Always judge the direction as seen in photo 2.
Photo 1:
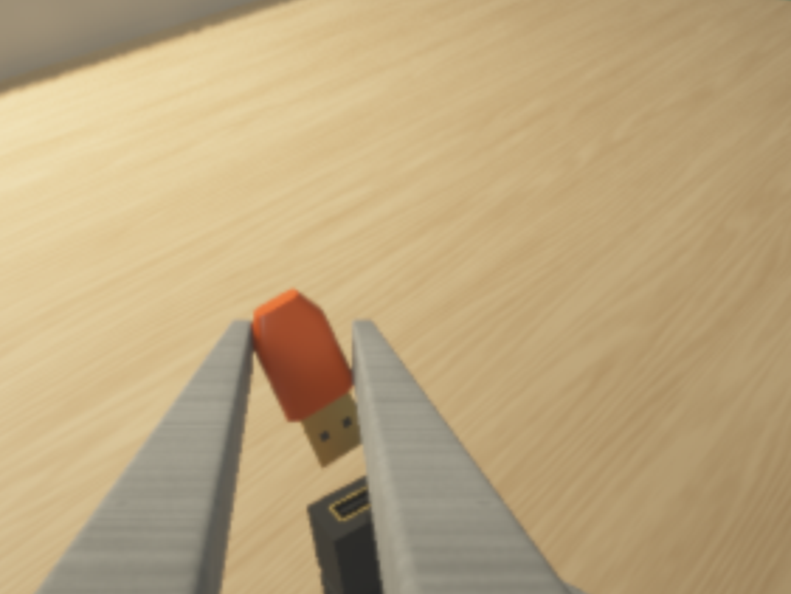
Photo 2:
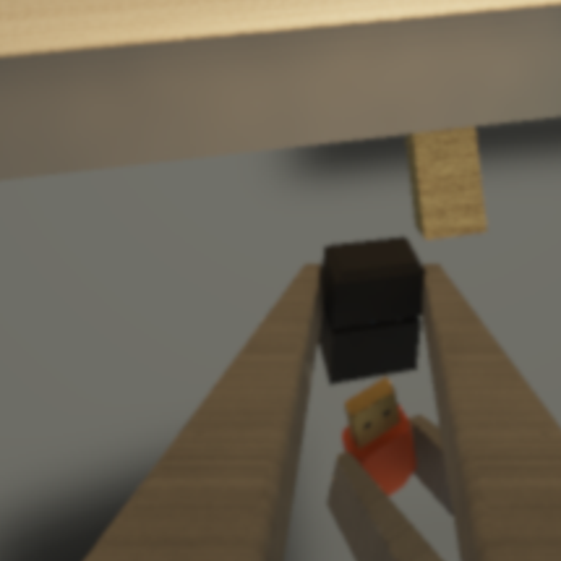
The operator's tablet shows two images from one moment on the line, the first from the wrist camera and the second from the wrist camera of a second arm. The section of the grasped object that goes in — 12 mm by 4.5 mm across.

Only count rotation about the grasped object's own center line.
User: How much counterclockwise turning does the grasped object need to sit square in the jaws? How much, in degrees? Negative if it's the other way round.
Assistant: 12
